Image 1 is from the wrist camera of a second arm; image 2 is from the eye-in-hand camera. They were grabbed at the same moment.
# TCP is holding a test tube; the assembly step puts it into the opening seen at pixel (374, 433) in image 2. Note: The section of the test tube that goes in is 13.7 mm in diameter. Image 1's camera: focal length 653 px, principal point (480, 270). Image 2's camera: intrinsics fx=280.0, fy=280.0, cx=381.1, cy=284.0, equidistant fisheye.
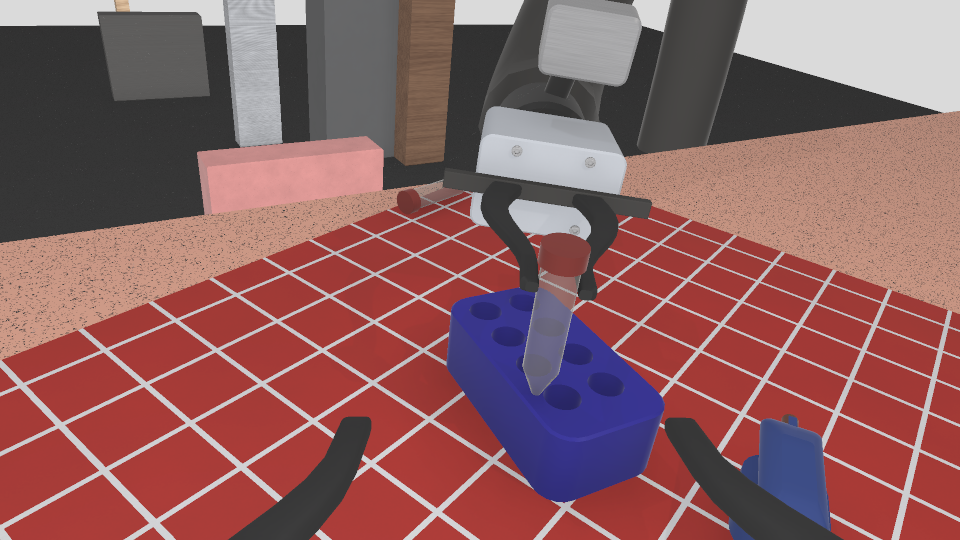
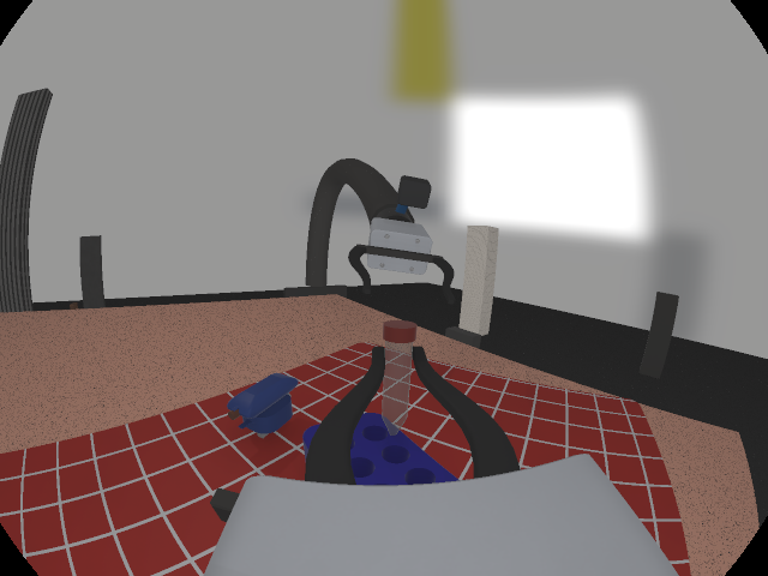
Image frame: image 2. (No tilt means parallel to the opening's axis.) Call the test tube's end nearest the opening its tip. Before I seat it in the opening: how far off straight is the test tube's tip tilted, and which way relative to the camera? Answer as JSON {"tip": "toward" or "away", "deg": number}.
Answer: {"tip": "toward", "deg": 2}
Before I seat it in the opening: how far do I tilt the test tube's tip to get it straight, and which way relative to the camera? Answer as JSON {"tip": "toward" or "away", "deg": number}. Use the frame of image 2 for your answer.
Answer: {"tip": "away", "deg": 2}
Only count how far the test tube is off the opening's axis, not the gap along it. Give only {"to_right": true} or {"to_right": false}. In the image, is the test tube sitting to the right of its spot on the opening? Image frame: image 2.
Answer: {"to_right": true}
